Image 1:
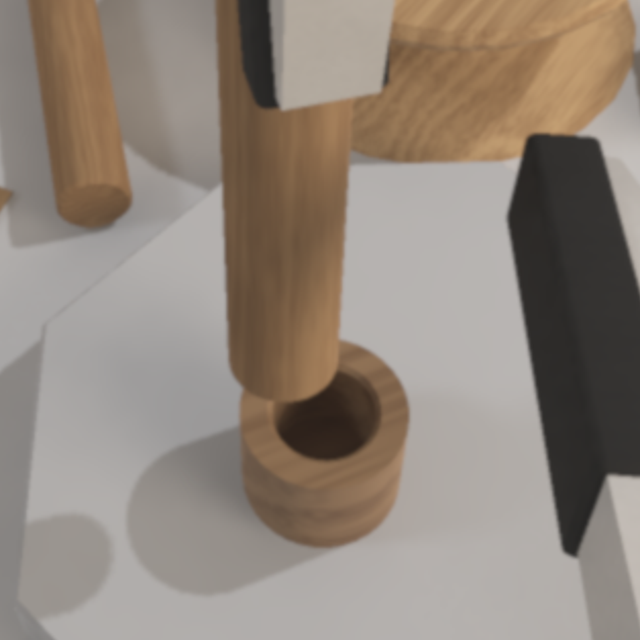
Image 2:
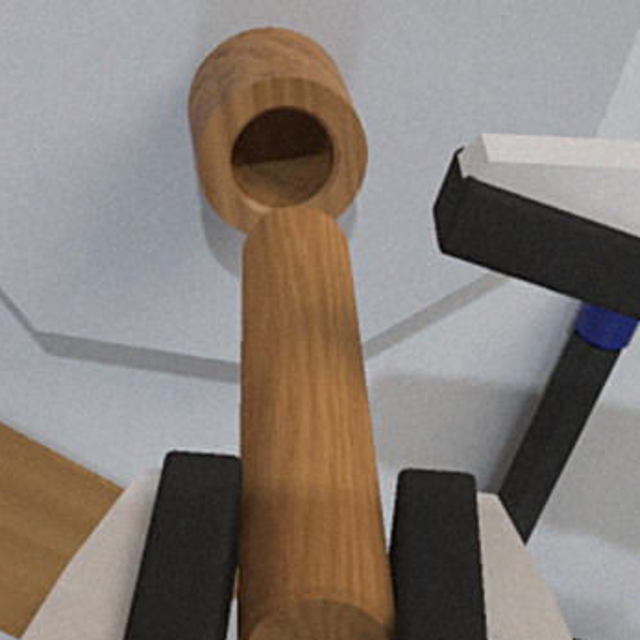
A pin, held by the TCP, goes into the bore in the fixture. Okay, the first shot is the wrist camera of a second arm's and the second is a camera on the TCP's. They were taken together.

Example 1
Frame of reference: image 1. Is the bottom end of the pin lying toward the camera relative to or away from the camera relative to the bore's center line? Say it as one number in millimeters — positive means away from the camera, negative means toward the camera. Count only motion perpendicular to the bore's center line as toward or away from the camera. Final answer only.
-1.4
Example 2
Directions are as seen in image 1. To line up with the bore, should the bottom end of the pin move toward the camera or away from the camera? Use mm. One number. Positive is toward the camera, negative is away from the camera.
-1.4
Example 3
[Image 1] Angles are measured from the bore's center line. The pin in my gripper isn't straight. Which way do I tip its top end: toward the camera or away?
Toward the camera.
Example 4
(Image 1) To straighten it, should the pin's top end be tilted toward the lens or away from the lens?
Toward the lens, 6.7 degrees.
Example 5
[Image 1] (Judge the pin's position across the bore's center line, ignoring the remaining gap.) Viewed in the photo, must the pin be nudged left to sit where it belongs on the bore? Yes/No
No
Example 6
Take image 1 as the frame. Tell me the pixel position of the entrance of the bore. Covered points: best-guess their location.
[324, 410]
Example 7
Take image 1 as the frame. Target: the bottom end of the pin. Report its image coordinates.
[282, 360]
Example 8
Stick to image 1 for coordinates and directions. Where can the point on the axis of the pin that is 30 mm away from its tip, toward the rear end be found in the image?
[285, 169]
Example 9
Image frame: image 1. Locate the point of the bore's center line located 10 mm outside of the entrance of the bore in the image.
[326, 367]
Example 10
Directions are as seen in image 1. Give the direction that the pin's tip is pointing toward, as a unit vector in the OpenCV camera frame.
[0.02, 0.72, 0.69]
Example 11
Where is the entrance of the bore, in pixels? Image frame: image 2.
[283, 162]
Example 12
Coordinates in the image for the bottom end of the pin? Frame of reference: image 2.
[295, 254]
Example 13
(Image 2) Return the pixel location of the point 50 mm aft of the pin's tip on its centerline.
[310, 512]
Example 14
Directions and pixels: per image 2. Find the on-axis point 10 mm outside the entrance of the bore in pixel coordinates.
[294, 199]
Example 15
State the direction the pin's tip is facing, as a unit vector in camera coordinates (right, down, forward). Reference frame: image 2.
[-0.03, -0.61, 0.79]
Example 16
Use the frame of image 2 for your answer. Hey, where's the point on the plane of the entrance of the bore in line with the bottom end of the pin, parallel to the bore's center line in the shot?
[281, 201]
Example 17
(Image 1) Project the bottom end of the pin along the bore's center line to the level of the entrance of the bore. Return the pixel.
[282, 419]
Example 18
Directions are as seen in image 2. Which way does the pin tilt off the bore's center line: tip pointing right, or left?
Right
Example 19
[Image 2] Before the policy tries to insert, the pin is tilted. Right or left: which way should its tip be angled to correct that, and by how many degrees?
Left, 5.5 degrees
